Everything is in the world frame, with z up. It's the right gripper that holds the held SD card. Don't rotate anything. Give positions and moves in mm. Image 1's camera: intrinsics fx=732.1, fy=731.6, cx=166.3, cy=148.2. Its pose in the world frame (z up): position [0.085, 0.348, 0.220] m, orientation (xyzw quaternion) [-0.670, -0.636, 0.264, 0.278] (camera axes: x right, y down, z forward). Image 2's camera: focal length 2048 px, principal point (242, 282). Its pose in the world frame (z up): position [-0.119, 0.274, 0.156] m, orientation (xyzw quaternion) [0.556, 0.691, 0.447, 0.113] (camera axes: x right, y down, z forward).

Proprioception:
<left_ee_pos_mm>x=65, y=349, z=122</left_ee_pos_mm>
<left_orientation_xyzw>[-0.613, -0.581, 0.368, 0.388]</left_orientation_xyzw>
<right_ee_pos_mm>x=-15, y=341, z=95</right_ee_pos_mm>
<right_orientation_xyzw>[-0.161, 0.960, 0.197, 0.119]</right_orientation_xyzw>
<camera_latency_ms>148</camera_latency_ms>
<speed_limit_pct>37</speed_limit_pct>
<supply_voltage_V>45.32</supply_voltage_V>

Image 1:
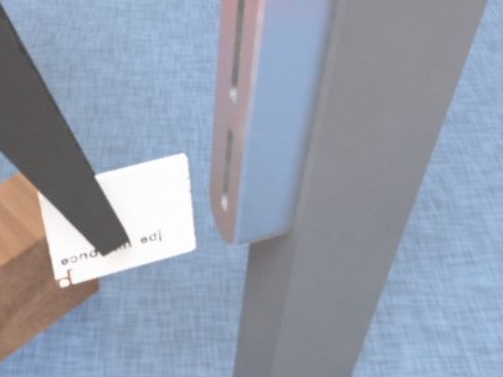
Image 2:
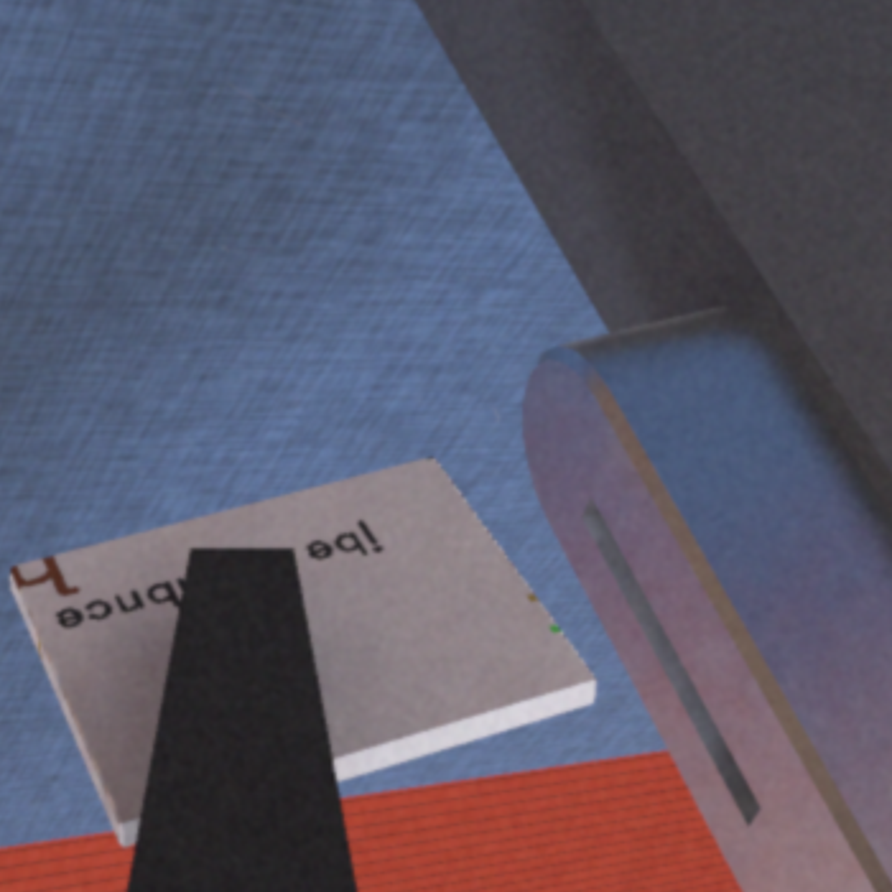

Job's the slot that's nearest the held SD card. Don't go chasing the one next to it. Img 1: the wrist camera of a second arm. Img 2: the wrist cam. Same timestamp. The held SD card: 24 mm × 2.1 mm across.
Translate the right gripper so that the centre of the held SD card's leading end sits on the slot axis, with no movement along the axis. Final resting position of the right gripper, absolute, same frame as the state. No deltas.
x=-14, y=341, z=104
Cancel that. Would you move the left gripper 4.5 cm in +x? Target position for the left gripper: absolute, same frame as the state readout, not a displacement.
x=110, y=349, z=122
